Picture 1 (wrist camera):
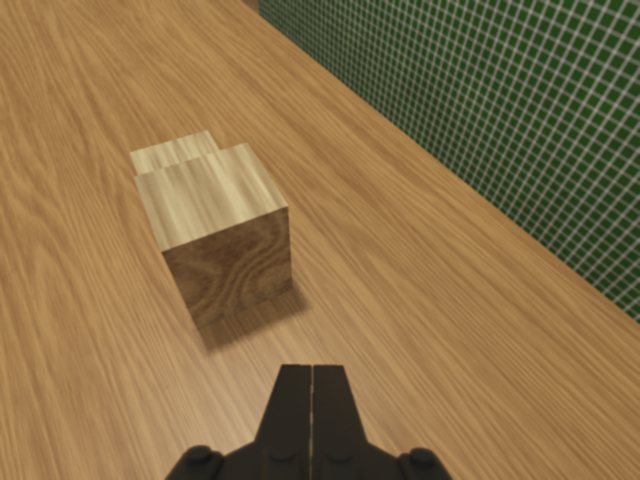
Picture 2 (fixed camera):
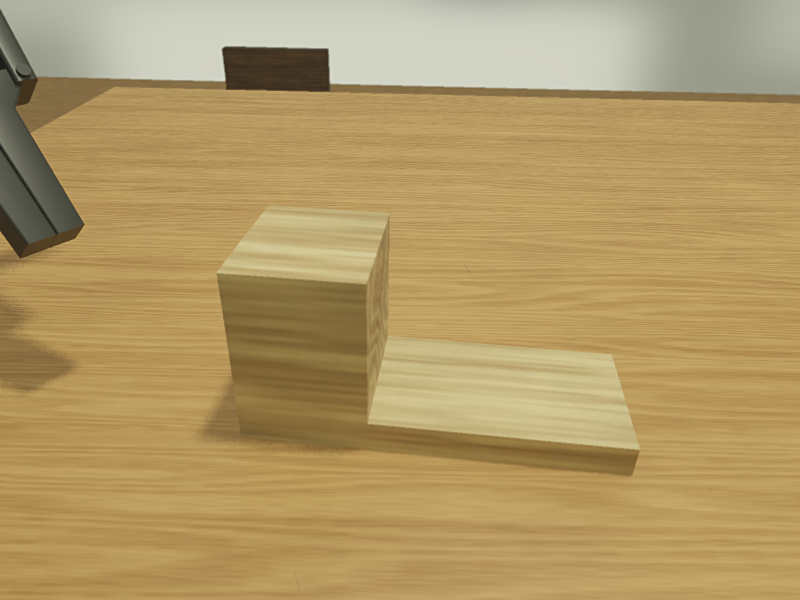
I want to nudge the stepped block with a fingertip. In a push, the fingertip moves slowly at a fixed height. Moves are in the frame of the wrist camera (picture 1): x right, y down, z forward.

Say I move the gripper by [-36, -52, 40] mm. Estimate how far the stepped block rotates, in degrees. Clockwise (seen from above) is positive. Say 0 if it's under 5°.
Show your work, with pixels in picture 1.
The push goes from [312, 384] to [226, 224].
In picture 1, it goes mostly up.
The center of mass is at [212, 223]. Projected to the push's height, it's at [199, 176].
The push's line passes through the center of mass.
Pushing up, through the center of mass, slides it with almost no turn.
Answer: 0

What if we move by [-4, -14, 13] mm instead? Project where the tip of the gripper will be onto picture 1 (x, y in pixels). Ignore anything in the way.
[302, 330]

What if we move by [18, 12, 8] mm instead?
[367, 412]

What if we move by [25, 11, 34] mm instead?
[376, 381]

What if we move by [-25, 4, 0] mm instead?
[231, 397]
